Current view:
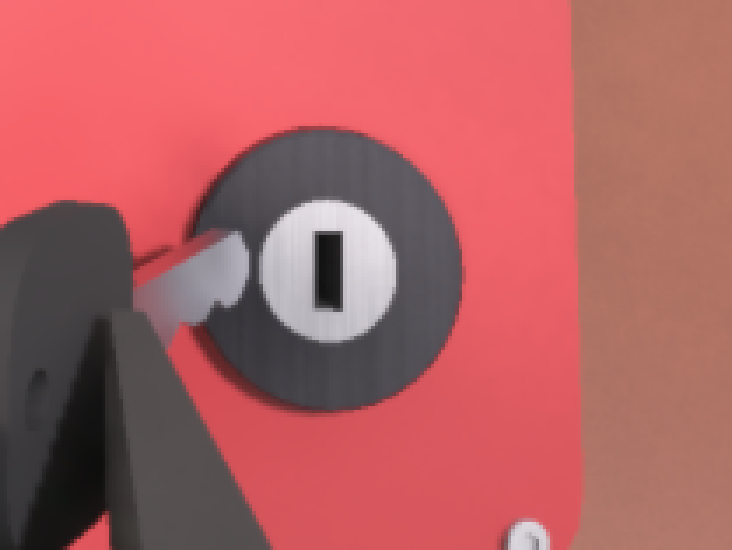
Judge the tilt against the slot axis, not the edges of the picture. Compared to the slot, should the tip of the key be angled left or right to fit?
Left.
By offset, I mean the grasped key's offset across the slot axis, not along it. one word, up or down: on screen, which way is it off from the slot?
up
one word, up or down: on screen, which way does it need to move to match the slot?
down
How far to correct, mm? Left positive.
-8.9 mm
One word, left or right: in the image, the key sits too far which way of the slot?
left
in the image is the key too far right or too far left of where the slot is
too far left
